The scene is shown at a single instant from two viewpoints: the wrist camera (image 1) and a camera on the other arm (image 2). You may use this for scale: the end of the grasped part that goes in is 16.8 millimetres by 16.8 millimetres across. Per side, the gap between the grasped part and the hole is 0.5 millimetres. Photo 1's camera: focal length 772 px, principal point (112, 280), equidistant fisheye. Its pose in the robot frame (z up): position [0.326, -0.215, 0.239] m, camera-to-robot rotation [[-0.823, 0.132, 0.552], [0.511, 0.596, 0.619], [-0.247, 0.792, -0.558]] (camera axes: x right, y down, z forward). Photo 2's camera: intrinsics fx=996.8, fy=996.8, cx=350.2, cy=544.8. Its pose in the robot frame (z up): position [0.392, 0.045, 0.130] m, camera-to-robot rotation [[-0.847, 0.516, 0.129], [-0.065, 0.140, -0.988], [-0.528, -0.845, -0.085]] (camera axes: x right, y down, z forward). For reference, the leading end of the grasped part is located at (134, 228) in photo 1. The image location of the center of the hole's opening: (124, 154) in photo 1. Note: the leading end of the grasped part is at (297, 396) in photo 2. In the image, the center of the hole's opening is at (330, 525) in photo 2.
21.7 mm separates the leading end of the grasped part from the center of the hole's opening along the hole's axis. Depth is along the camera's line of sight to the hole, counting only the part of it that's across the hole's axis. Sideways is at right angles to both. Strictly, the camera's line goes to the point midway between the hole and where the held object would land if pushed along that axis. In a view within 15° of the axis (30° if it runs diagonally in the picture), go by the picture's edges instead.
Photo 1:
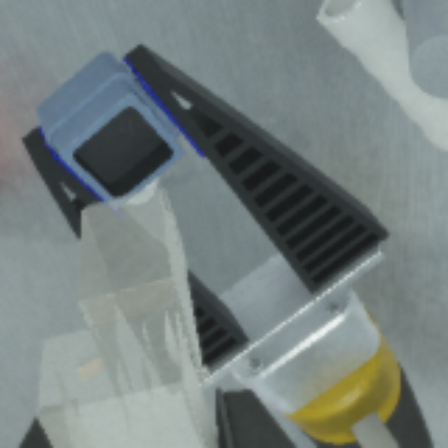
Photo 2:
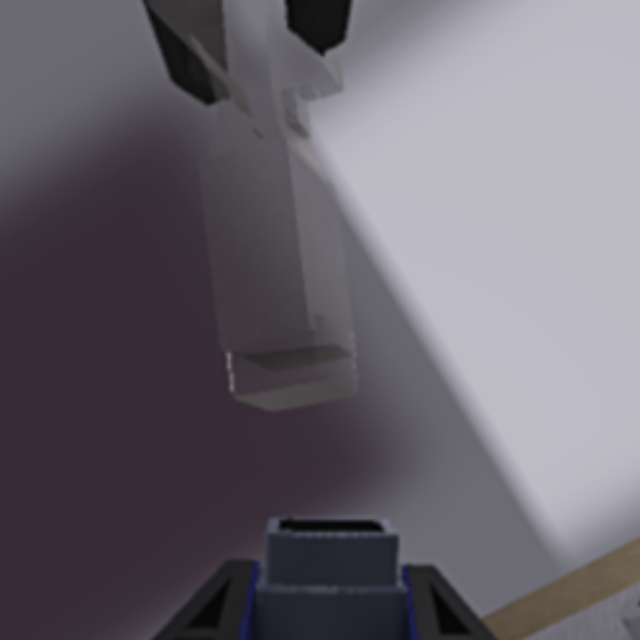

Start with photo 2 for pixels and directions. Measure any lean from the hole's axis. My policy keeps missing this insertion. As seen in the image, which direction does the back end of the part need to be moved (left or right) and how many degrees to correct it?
Right, 8 degrees
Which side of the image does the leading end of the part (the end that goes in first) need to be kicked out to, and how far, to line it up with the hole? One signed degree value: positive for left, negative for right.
8°
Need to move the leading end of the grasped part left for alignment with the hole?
No
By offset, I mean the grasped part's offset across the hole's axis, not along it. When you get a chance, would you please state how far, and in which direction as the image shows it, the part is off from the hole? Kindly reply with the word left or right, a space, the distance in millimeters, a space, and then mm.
left 5.9 mm
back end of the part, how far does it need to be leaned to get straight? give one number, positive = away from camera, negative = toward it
-12°
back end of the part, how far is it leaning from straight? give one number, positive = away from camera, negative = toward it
+12°
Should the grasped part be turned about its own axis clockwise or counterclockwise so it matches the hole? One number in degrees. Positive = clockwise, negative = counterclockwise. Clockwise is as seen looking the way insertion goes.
-22
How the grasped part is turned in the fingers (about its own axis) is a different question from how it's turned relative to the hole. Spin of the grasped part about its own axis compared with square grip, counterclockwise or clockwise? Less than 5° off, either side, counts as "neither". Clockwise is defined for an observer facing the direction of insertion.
Counterclockwise
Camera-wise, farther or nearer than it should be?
Nearer
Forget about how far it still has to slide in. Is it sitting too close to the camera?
Yes
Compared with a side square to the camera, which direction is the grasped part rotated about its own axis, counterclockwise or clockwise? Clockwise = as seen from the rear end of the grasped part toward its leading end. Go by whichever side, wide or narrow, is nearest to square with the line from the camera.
Clockwise
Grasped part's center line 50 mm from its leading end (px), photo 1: (147, 391)
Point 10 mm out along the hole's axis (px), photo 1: (135, 175)
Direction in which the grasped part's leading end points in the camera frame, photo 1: [-0.01, -0.55, 0.84]
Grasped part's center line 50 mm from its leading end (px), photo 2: (261, 104)
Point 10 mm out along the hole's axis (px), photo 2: (331, 467)
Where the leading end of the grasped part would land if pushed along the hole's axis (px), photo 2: (295, 526)
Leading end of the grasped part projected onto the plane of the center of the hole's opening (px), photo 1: (109, 176)
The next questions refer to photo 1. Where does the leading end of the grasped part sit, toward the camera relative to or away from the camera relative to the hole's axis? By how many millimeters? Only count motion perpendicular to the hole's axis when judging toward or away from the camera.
Away, 3.6 mm
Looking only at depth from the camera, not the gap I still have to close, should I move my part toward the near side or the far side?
Toward the near side.
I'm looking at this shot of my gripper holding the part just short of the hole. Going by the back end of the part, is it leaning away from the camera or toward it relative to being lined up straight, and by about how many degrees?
Toward the camera, 9°
